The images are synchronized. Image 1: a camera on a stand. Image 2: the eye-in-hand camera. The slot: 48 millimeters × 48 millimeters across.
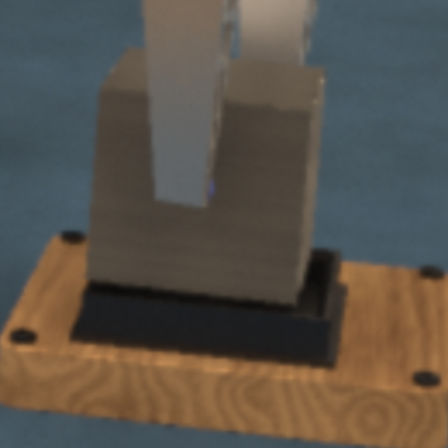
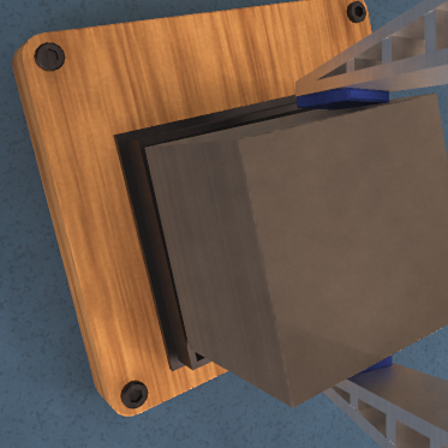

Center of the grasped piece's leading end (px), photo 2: (255, 221)
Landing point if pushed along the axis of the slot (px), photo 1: (200, 267)
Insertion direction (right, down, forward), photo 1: [-0.05, 0.99, 0.10]
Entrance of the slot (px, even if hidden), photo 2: (267, 223)
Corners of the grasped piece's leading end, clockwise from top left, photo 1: (113, 226), (311, 249), (295, 305), (84, 279)
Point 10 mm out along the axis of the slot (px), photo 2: (289, 226)
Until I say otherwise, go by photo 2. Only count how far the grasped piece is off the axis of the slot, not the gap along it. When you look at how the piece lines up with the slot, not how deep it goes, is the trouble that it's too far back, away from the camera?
No
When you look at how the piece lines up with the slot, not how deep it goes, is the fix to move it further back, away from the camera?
Yes
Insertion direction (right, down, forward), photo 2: [-0.55, 0.00, 0.84]
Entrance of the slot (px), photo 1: (216, 271)
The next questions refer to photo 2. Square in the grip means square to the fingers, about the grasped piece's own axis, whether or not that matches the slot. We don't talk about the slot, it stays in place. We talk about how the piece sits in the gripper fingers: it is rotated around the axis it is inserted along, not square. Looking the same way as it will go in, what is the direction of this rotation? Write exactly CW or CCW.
CCW
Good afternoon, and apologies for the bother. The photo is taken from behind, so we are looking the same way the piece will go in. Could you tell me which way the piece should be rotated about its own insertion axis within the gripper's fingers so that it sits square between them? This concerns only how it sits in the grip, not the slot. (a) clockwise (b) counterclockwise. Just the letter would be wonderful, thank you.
a
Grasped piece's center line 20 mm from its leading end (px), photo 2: (301, 227)
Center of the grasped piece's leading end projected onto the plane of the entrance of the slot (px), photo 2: (254, 220)
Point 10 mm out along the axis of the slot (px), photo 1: (218, 229)
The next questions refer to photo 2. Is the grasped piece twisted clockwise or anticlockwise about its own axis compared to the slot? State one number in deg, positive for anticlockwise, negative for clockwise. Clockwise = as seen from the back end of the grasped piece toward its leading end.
-1.0
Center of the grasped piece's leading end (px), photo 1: (201, 264)
